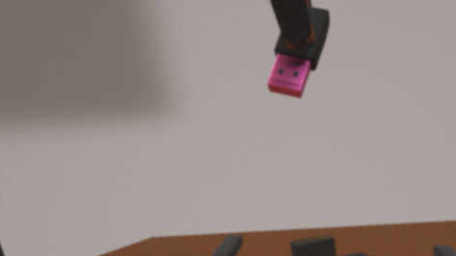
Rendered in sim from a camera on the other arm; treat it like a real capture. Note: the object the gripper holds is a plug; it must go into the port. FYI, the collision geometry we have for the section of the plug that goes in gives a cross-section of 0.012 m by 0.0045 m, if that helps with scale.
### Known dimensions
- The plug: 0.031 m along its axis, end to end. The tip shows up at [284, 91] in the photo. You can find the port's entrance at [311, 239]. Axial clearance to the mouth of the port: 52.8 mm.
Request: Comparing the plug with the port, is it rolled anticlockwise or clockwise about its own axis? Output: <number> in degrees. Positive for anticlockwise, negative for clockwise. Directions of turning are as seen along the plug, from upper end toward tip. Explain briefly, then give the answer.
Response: Across its tip, its midline runs from [267, 88] to [300, 95]
Matched to the port, that would run from [268, 83] to [299, 99]
So it's rolled about 28° clockwise
So: -28
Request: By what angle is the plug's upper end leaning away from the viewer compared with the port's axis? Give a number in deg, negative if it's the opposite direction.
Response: 24
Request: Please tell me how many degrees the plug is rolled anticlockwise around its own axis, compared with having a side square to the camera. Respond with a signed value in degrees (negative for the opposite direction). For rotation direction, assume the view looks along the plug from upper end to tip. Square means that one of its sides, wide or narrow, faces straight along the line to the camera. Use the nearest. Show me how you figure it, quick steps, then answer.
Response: Across its tip, its midline runs from [267, 88] to [300, 95]
Square to the camera, that would run from [267, 84] to [300, 98]
So it's rolled about 21° clockwise
So: -21
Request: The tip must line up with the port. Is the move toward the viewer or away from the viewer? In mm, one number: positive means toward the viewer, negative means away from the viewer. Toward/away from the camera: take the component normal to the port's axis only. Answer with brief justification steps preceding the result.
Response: Tip at [284, 91], port at [311, 239]
Gap along the axis ≈ 52.8 mm
Pushed straight in, it lands at [303, 239]
Its miss has a component of 0.9 px away from the viewer
Scale that way ≈ 0.58 px/mm
Offset = 0.9 / 0.58 = 1.6 mm
So: 1.6
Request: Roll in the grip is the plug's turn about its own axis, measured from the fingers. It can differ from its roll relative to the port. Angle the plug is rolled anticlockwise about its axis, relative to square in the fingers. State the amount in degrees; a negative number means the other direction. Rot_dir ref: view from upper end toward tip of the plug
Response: -12
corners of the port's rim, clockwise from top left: [294, 241], [324, 235], [329, 237], [298, 243]
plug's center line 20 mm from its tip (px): [301, 41]
